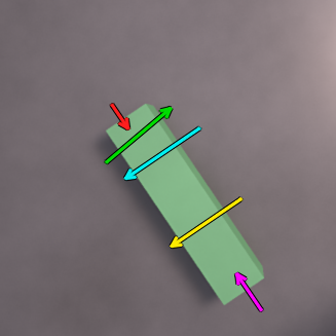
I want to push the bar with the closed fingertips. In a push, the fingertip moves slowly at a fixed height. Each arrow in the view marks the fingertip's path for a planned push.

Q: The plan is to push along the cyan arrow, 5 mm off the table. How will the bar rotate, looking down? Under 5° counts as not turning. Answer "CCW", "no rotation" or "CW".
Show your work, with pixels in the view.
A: The push goes from (199, 128) to (125, 178).
In the view, it goes mostly left.
The center of mass is at (187, 201).
The push's line passes above the center of mass.
Pushing left, above the center of mass, turns it counterclockwise.
Answer: CCW
